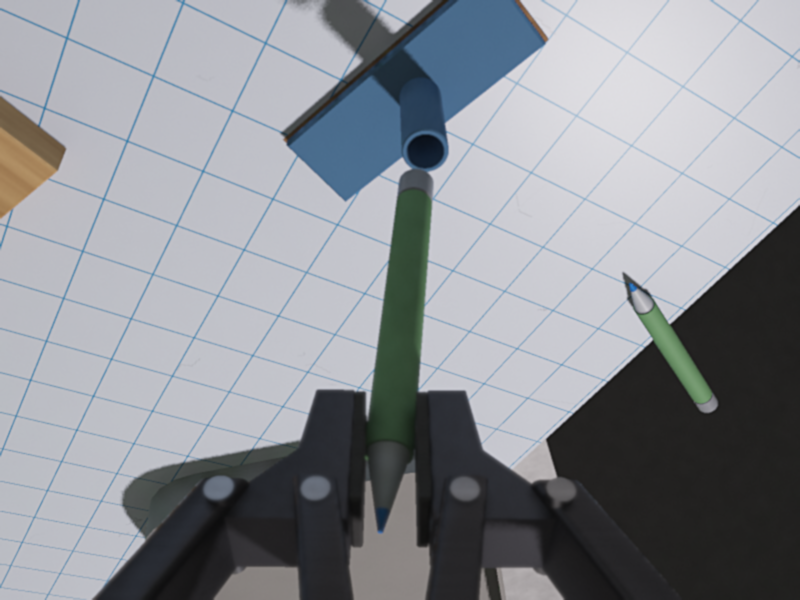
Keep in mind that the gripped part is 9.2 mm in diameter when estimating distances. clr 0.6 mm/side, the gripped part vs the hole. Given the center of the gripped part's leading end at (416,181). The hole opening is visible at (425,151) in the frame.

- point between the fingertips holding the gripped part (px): (390,415)
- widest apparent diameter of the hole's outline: 38 px
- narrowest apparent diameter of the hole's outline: 35 px
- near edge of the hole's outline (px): (424,133)
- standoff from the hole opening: 12.3 mm
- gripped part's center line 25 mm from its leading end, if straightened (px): (420,233)
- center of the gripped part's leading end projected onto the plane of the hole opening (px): (415,159)

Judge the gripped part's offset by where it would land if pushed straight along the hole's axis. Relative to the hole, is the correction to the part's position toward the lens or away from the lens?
Toward the lens

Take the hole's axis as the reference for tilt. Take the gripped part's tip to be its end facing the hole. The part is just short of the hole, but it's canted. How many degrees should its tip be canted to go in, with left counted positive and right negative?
+6°

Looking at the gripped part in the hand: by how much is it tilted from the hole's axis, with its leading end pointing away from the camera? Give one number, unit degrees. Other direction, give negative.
-7
